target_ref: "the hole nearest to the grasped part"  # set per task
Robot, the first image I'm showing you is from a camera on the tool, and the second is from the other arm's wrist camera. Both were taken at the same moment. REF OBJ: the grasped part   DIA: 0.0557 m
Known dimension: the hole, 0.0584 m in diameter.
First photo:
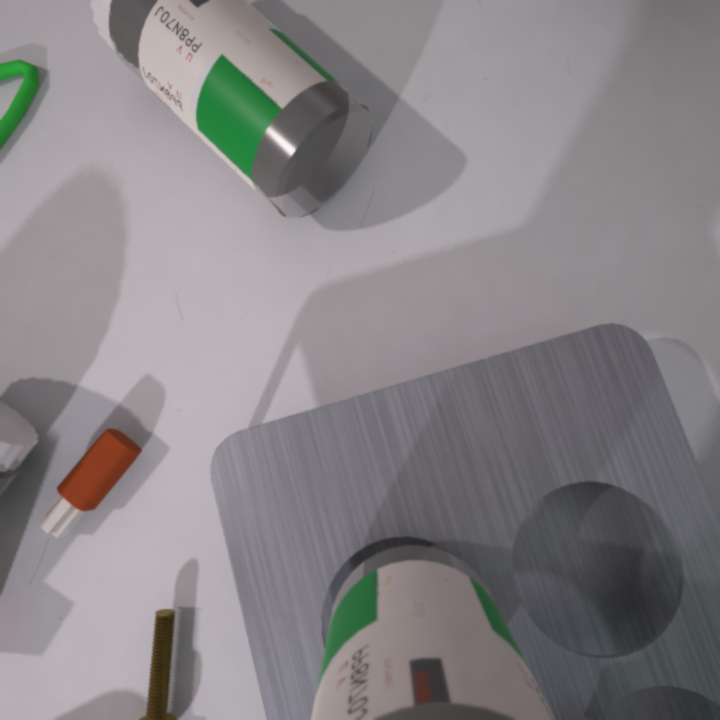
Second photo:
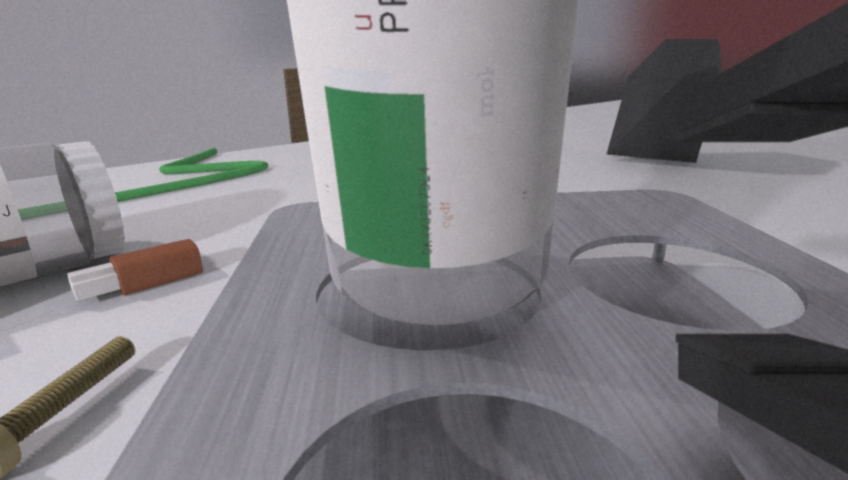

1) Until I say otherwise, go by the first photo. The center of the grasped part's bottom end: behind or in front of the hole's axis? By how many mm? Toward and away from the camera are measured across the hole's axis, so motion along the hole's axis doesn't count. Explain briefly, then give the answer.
The first photo: leading end at [414, 627], hole at [405, 624]
The second photo: leading end at [438, 260], hole at [428, 286]
Let g be the gap along the axis, d the offset away from the first photo's camera, and s the offset to the right in the first photo
s ≈ 2.7 mm
In the first photo it looks 1.3 mm out along the axis: 0.28 g + 0.96 d - 0.02 s = 1.3
In the second photo it looks 6.8 mm out along the axis: 0.89 g - 0.46 d - 0.02 s = 6.8
Solving: g = 7.3 mm, d = -0.7 mm
Final answer: in front, 0.7 mm
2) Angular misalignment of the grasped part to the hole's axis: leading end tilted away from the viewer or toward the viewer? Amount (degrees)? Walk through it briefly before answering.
If it were straight, the grasped part would be seen about 17° from end-on
It's seen about 25° from end-on
Its tail end leans 25 - 17 = 8° away from the viewer, so its leading end points toward the viewer
Final answer: toward, 8°
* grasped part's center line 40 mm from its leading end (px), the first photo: [424, 701]
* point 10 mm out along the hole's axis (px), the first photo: [406, 633]
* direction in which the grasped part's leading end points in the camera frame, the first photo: [0.04, 0.02, 1.00]
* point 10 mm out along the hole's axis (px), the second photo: [428, 252]
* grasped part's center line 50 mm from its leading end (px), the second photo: [433, 59]
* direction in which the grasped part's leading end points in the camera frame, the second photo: [0.03, 0.86, 0.50]
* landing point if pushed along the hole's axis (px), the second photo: [438, 285]
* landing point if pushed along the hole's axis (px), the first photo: [412, 620]
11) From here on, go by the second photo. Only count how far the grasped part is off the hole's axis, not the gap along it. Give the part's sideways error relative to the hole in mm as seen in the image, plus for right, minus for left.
+2.7 mm
